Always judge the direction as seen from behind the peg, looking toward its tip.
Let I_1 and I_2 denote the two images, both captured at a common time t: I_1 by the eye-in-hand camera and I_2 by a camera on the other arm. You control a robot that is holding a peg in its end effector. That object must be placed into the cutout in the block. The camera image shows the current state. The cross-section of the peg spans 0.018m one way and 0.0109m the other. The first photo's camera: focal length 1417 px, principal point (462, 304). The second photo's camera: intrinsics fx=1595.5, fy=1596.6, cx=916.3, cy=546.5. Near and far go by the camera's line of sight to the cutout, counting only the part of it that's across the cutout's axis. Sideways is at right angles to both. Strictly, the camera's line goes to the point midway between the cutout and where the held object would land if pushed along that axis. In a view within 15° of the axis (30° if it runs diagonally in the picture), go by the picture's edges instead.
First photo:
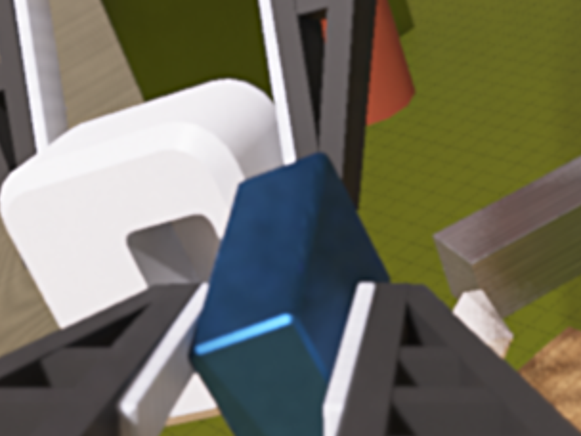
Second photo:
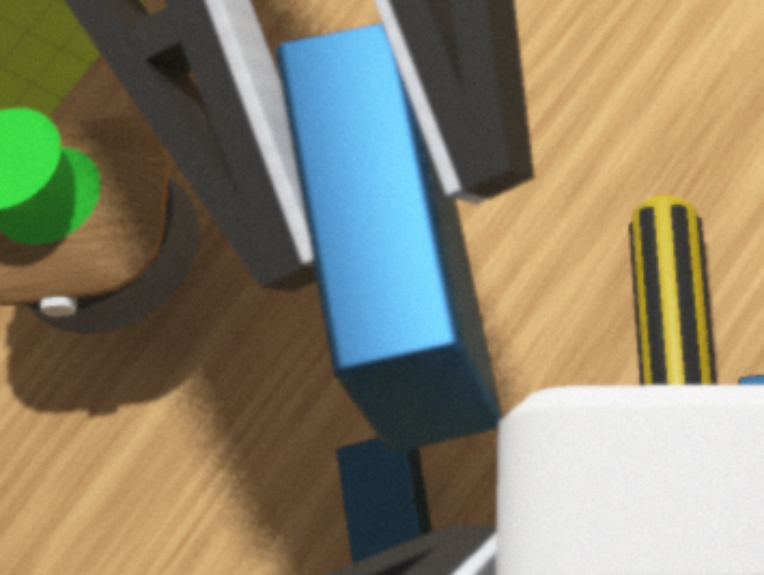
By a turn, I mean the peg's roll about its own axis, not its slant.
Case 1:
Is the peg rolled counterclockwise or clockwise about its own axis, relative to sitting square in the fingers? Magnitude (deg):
counterclockwise, 22°
